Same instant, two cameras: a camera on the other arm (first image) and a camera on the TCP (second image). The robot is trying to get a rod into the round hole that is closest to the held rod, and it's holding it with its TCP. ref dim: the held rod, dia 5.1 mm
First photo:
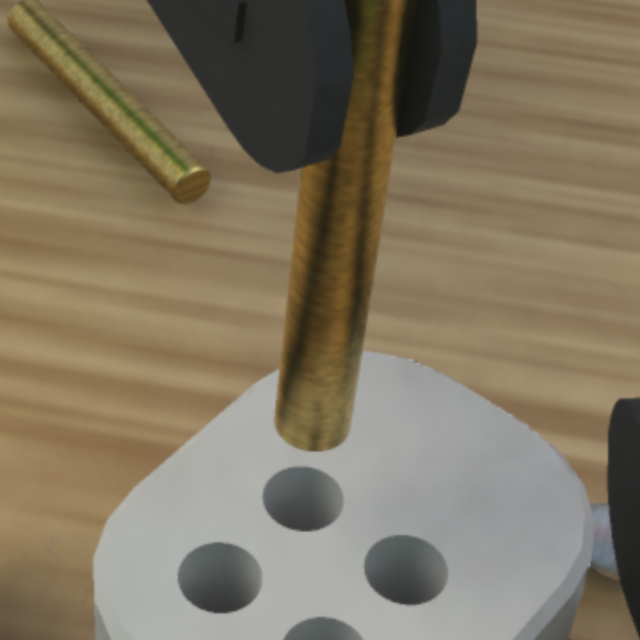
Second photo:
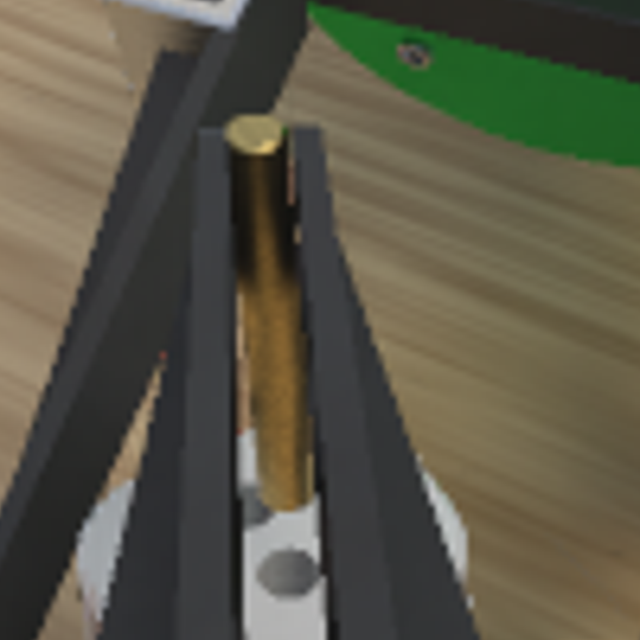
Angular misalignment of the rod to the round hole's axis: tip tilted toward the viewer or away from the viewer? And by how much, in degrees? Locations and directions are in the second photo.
1° toward
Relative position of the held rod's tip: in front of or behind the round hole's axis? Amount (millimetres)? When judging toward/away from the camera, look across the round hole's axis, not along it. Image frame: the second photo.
0.9 mm behind
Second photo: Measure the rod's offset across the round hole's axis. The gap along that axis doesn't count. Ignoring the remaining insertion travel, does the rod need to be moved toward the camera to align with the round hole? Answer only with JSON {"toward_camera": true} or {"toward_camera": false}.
{"toward_camera": true}
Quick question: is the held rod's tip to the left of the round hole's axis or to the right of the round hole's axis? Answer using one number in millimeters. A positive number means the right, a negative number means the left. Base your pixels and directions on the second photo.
0.5
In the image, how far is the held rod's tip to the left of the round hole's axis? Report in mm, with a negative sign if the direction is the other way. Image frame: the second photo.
-0.5
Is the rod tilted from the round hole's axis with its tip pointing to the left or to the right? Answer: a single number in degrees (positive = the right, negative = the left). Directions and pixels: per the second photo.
1
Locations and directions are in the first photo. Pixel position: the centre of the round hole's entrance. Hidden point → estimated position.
(303, 498)
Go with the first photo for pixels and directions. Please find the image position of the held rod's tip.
(312, 424)
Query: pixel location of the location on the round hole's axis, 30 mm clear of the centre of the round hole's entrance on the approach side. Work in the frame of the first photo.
(335, 174)
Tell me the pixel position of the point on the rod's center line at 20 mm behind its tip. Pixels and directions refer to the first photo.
(341, 199)
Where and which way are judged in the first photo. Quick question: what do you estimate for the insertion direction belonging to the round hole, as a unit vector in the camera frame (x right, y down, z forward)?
[-0.03, 0.75, 0.66]
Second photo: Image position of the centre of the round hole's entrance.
(288, 573)
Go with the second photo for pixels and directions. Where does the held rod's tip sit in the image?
(288, 492)
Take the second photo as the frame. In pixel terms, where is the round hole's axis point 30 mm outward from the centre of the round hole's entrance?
(269, 316)
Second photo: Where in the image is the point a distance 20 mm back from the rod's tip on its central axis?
(271, 315)
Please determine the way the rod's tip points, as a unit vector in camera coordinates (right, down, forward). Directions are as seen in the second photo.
[0.09, 0.88, 0.46]
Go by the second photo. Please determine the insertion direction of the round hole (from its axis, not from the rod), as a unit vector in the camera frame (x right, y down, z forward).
[0.08, 0.88, 0.47]
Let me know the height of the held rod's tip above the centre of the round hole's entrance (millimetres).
9.1
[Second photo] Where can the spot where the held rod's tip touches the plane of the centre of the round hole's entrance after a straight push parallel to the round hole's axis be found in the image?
(293, 565)
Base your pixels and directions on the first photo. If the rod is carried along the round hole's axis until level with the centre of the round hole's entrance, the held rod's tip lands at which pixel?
(303, 510)
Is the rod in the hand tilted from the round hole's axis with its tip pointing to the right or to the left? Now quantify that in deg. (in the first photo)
1° left
